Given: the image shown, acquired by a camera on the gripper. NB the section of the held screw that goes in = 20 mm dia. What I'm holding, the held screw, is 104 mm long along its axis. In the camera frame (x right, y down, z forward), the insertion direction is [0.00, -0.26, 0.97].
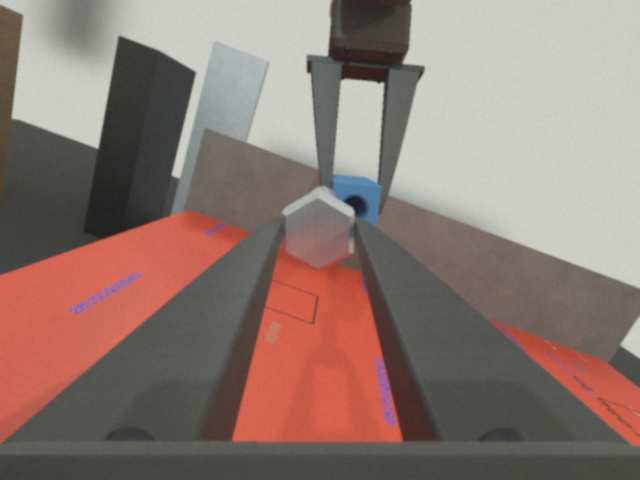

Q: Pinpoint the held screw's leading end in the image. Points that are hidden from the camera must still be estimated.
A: (322, 199)

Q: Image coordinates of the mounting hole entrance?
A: (353, 209)

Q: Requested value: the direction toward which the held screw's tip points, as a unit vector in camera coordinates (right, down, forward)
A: [0.03, -0.26, 0.97]

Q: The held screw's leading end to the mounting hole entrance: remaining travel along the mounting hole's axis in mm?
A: Hard to tell when looking along the axis: about 18 to 46 mm. A side view would settle it.

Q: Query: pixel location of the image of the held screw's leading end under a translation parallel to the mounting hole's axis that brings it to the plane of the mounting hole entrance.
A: (322, 195)

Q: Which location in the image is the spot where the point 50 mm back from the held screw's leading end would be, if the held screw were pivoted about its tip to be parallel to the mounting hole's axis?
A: (323, 211)

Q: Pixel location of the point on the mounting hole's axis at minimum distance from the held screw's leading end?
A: (357, 215)

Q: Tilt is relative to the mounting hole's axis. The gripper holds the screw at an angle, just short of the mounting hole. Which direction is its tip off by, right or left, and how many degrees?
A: Right, 1.5 degrees

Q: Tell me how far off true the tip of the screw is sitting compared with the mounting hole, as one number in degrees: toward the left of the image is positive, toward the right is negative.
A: -1.5°

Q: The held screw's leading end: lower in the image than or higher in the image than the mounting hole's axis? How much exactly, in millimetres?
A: Higher, 11.7 mm

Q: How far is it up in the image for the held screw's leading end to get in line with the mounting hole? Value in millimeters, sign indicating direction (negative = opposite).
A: -11.7
